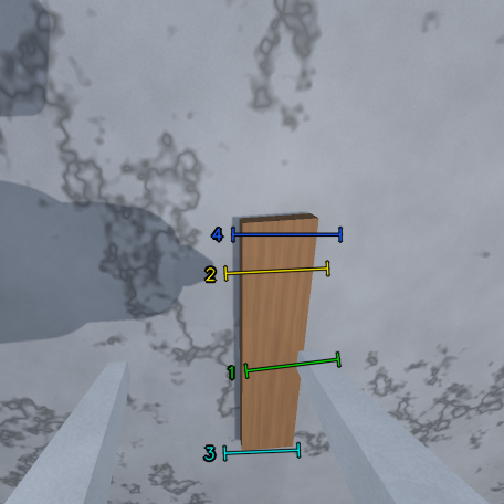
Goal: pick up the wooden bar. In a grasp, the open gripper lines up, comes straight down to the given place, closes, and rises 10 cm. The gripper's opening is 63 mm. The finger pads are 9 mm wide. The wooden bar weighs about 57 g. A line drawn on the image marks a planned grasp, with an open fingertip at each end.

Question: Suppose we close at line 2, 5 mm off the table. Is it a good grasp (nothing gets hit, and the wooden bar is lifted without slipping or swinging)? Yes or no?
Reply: Yes
